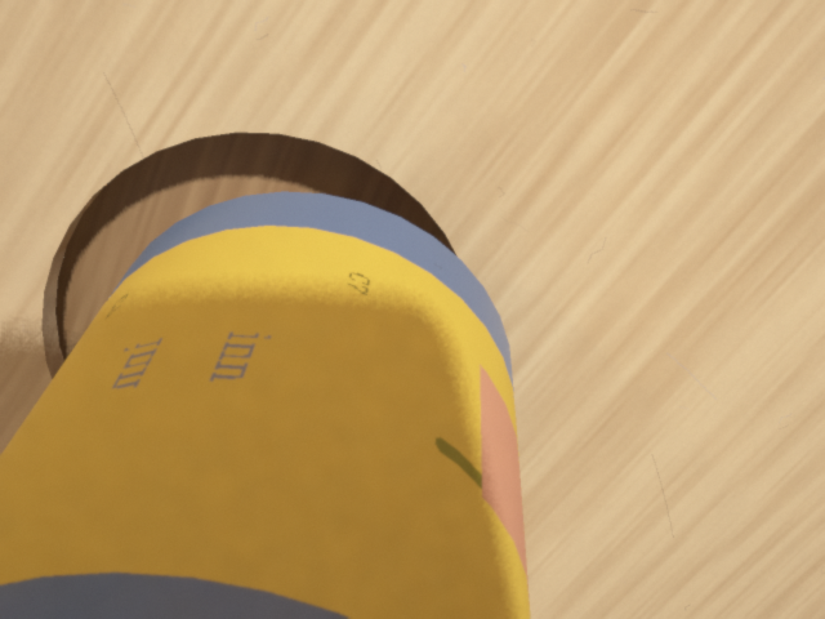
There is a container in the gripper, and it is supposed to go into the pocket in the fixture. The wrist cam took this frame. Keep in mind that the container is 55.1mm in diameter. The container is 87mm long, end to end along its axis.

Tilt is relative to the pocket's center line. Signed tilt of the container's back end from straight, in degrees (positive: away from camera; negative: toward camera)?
+12°
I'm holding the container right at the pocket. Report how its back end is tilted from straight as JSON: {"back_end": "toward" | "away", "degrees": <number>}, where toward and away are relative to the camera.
{"back_end": "away", "degrees": 12}
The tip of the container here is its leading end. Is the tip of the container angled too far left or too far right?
Too far right
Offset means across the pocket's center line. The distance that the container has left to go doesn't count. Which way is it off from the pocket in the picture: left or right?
Right
